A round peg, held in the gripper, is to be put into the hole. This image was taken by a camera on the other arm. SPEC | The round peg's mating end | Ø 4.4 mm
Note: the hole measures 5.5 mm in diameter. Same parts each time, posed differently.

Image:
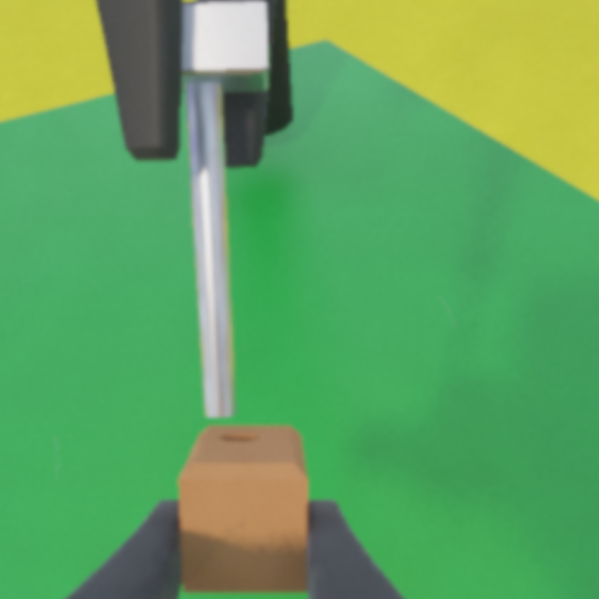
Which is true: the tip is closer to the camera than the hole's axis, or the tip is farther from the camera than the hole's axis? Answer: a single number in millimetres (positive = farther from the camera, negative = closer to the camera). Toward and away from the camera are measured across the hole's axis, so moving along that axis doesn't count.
3.4
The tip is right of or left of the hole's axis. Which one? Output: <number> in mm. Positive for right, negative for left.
-2.6
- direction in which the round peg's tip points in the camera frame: [0.03, 0.94, 0.35]

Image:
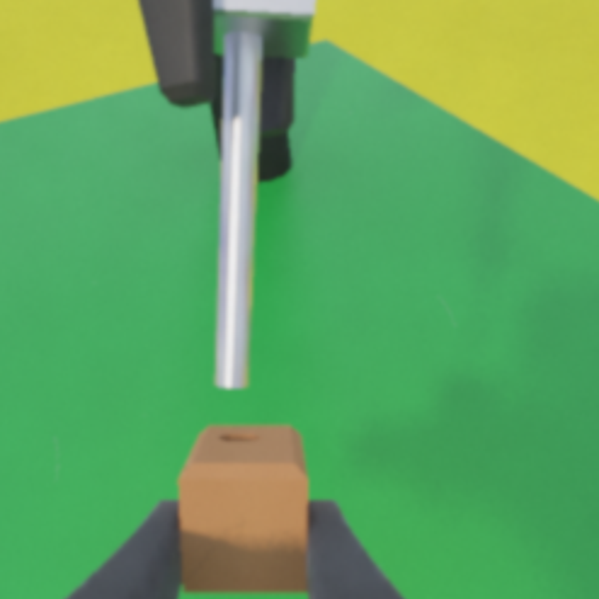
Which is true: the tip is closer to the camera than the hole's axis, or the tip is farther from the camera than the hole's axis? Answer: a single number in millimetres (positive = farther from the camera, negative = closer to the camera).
-2.1
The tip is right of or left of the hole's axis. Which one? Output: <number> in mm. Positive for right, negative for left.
-0.9
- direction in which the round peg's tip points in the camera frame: [-0.05, 0.96, 0.26]

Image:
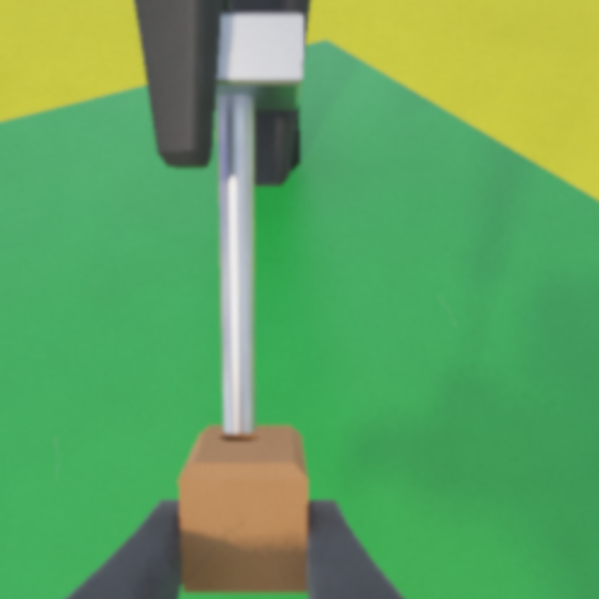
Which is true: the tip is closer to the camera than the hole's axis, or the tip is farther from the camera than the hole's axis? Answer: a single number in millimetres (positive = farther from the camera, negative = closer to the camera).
0.0
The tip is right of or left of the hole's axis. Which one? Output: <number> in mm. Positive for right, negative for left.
0.0
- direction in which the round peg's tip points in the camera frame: [0.00, 0.96, 0.29]

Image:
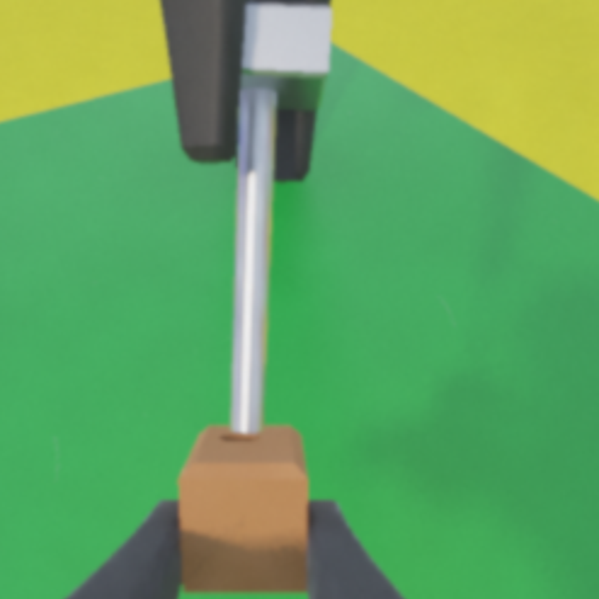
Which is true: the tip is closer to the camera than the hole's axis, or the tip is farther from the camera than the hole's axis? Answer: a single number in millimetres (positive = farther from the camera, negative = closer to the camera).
-2.8
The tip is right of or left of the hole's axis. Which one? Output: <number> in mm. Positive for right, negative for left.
1.0
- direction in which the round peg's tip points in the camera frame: [-0.04, 0.97, 0.24]
